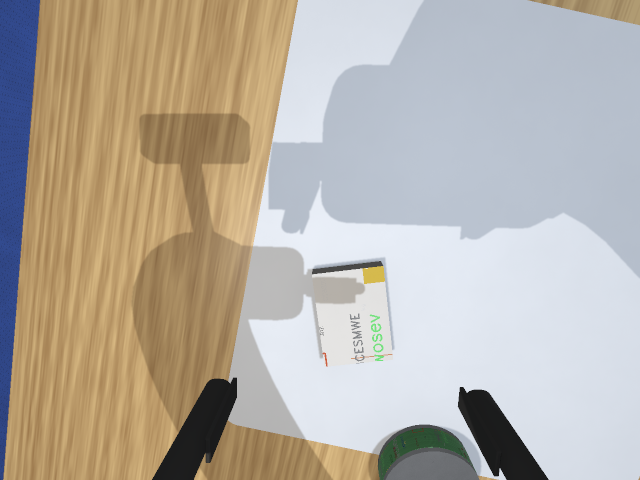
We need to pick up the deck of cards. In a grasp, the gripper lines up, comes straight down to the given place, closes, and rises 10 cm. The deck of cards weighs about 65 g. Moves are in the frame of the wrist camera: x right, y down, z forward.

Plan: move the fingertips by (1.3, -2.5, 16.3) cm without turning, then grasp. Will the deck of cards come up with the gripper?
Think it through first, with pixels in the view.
Open fingertips: (292, 286) and (405, 290)
Their height above the table: 0.9 cm
Way in: clear.
The fingers overlap it by 0.8 cm from their tips.
Width at the pads: 6.0 cm
Once gripped, the pads press on it about 10° from head-on.
Weight: about 65 g
Center of mass: (352, 314), 2.3 cm horizontally from the middle of where it's gripped
The pads can hold that.
Answer: Yes.
